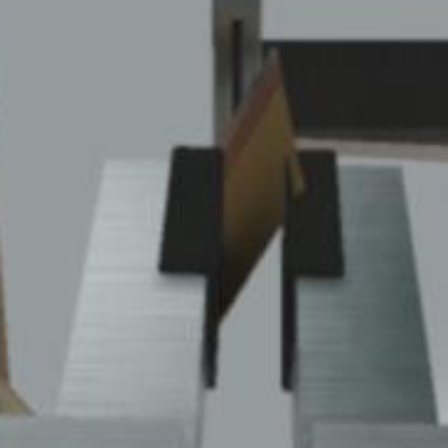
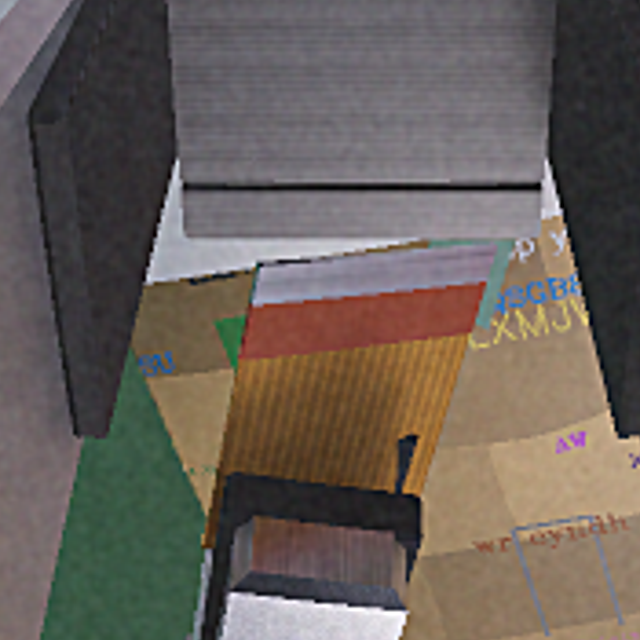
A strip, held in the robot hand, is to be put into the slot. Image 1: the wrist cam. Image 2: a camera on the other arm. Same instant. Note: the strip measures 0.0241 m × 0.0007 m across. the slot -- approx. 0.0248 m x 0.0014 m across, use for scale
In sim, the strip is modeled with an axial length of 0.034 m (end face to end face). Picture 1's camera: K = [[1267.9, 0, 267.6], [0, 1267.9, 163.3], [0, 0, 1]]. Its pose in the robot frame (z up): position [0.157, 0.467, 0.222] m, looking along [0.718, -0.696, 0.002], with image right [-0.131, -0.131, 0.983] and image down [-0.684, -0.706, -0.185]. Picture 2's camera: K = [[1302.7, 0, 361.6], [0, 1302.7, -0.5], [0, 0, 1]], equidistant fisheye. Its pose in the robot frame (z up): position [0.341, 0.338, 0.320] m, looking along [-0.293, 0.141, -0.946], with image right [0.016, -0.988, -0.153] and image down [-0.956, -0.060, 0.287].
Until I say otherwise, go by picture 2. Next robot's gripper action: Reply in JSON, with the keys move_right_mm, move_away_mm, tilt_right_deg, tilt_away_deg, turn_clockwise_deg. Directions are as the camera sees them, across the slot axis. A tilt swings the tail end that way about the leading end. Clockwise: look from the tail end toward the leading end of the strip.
{"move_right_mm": -1.9, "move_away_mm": -0.4, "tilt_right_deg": 12, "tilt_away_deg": 4, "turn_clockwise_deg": -26}
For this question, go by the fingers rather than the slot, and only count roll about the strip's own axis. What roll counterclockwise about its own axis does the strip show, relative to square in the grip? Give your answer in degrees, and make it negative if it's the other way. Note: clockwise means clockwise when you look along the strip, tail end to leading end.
-26
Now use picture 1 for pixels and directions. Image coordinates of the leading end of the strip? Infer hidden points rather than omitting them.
(234, 119)
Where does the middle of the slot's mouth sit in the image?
(236, 91)
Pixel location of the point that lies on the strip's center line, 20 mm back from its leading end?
(245, 200)
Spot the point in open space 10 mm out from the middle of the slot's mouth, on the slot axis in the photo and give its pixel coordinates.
(237, 141)
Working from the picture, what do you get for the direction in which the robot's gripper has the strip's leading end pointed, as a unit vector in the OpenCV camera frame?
[-0.09, -0.54, 0.84]
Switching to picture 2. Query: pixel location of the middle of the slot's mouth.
(362, 221)
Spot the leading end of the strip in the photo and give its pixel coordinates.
(383, 254)
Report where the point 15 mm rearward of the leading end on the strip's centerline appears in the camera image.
(349, 387)
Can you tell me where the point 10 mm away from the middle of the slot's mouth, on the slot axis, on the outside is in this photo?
(362, 314)
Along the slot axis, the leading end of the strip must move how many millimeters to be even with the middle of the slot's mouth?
3.6 mm
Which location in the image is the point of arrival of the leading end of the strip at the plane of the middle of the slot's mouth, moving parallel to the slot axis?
(383, 219)
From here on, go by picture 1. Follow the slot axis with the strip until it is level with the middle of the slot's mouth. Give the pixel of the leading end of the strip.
(234, 101)
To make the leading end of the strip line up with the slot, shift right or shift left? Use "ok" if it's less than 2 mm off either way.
ok
